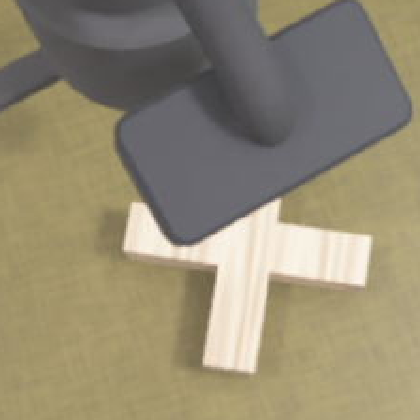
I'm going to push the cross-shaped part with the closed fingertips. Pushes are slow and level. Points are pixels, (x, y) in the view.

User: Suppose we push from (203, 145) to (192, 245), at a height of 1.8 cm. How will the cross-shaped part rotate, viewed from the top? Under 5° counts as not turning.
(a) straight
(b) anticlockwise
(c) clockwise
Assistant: b
